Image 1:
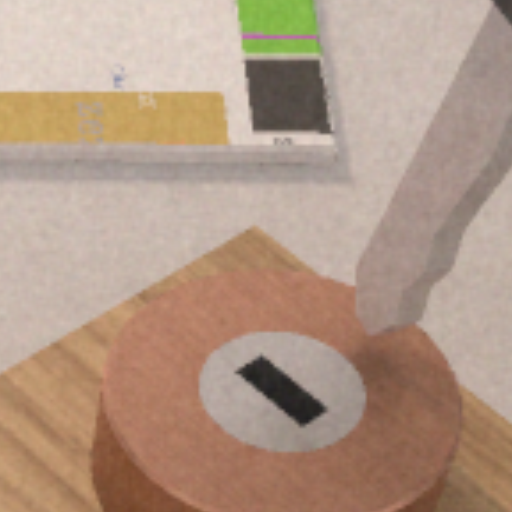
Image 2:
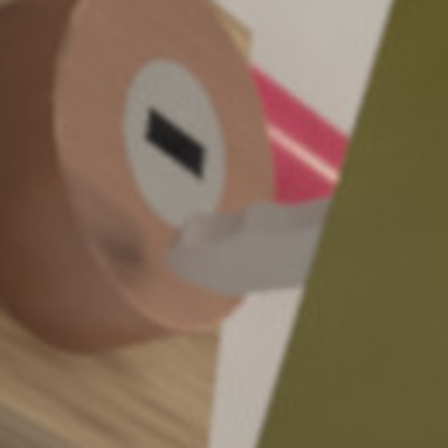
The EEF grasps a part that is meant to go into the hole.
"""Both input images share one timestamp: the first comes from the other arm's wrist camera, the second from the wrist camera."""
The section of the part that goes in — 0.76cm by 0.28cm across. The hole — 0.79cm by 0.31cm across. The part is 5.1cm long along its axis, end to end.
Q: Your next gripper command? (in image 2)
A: Tilt the part's rear end 5 degrees up in the image and 10 degrees away from the camera, pivoting on its tip. Roll it 17 degrees counterclockwise, as seen from its rear end. Move the part 8.3 mm up in the image and 5.7 mm away from the camera. Then push it straight in.
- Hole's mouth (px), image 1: [281, 390]
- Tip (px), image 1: [377, 324]
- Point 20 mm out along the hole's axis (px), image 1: [325, 211]
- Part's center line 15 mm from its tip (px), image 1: [450, 189]
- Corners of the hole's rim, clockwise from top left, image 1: [234, 371], [261, 355], [329, 410], [302, 427]
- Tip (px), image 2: [178, 253]
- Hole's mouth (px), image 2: [175, 143]
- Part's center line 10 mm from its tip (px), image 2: [278, 241]
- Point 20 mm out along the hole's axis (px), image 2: [393, 86]
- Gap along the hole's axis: 1.9 mm
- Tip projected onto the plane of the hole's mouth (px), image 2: [157, 258]
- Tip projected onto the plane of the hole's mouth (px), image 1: [372, 339]
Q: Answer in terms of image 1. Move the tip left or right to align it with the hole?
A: Left
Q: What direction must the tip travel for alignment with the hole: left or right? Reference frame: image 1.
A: Left
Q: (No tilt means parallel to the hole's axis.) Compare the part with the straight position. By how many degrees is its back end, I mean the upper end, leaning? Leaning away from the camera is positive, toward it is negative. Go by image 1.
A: +4°
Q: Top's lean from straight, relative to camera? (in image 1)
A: 4° away from the camera.
